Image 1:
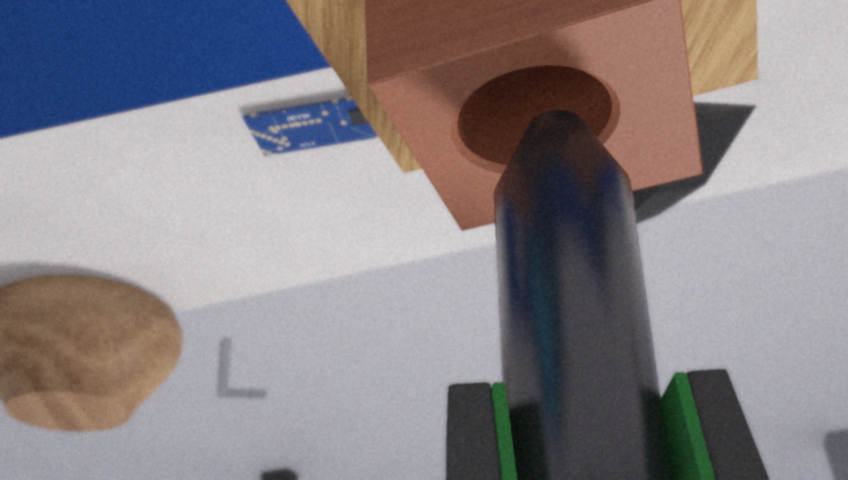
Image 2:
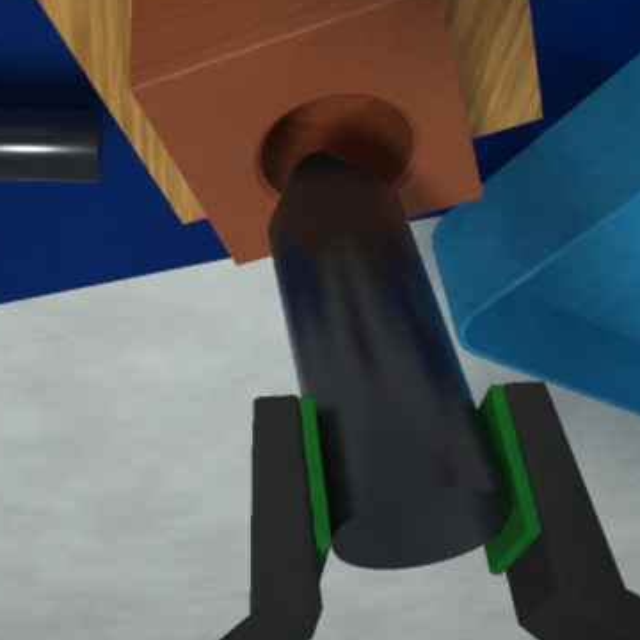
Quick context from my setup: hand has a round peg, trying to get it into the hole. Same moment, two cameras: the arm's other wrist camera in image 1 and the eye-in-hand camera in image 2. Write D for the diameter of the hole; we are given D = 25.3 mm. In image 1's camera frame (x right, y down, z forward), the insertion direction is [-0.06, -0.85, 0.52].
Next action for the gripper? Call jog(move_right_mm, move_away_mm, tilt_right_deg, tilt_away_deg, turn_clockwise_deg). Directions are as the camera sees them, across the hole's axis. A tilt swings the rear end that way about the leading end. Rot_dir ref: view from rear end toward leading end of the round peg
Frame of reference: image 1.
jog(-3.2, 0.3, 4, -2, 0)

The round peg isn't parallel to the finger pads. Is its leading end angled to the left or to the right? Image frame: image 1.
Right
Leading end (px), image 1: (555, 126)
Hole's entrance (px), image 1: (535, 124)
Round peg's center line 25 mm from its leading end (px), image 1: (568, 265)
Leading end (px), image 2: (319, 170)
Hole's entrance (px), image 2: (337, 159)
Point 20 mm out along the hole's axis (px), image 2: (356, 253)
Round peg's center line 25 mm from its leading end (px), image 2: (352, 287)
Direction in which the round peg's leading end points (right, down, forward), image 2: [-0.12, -0.73, 0.68]
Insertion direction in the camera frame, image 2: [-0.06, -0.77, 0.64]
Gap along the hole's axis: 1.4 mm
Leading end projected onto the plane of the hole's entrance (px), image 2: (318, 164)
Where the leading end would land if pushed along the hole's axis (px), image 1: (554, 120)
